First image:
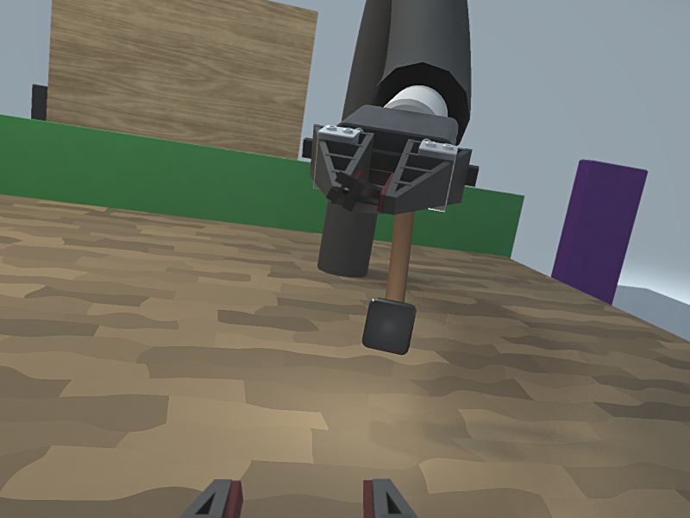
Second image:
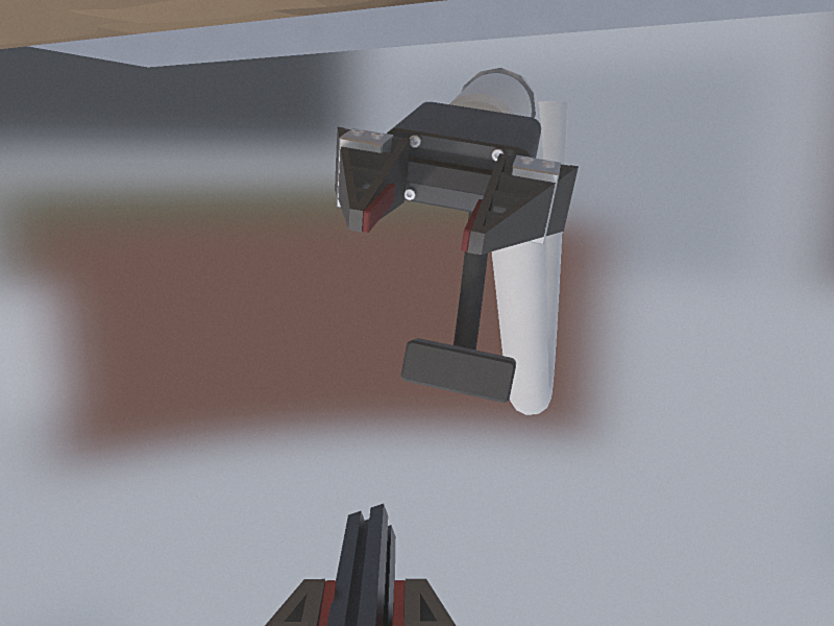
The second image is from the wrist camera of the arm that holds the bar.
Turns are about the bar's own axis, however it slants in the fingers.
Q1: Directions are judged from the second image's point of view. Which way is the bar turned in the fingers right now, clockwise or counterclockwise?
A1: counterclockwise

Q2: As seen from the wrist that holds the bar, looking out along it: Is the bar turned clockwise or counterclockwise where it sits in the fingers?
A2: counterclockwise
